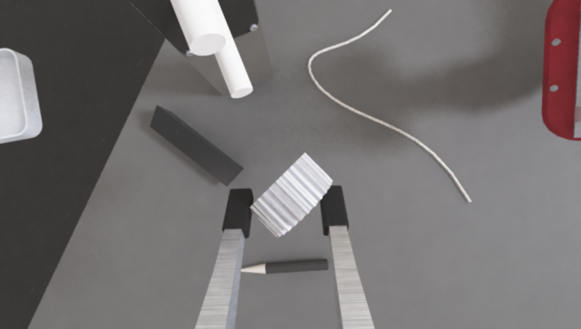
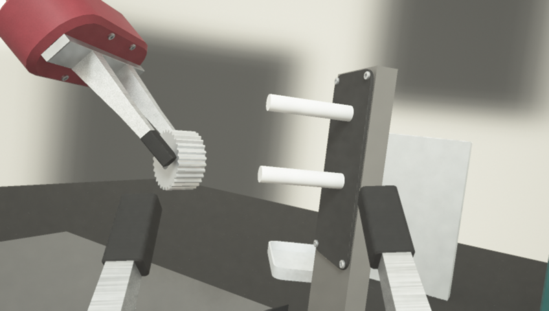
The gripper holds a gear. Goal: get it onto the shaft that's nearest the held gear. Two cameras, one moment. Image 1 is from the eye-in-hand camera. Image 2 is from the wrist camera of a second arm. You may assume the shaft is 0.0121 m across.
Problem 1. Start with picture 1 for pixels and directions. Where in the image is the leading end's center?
(276, 180)
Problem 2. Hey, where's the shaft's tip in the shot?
(242, 92)
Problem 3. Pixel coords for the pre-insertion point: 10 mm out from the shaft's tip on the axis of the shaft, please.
(249, 110)
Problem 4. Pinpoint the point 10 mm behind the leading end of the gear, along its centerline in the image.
(290, 194)
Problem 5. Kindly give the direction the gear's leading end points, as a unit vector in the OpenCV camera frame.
[-0.70, -0.71, -0.01]
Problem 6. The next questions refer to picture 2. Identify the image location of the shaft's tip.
(260, 174)
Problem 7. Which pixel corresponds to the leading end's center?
(191, 160)
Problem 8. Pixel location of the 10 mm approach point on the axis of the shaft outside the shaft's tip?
(246, 172)
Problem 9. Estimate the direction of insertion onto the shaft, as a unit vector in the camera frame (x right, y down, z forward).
[0.95, 0.10, 0.28]
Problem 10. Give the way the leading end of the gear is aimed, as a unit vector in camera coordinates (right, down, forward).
[0.78, 0.03, 0.63]
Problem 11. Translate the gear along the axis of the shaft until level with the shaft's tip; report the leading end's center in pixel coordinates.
(261, 166)
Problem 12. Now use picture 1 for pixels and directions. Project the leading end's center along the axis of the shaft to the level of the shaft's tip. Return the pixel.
(240, 89)
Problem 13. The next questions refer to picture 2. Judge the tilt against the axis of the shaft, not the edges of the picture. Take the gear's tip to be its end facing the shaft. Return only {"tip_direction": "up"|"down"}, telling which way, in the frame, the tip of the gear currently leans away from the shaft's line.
{"tip_direction": "up"}
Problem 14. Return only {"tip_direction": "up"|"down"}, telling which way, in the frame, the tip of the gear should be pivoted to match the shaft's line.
{"tip_direction": "down"}
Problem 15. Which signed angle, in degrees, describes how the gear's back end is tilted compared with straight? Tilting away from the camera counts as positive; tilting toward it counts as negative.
-22.6°
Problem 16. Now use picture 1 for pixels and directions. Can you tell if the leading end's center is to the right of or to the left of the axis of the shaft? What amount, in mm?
Left, 0.1 mm
